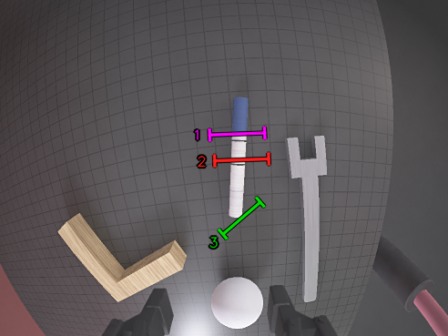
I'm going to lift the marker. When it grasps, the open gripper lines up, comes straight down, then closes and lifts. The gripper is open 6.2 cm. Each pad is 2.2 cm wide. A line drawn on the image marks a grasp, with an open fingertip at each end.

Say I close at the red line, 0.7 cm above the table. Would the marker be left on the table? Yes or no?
No
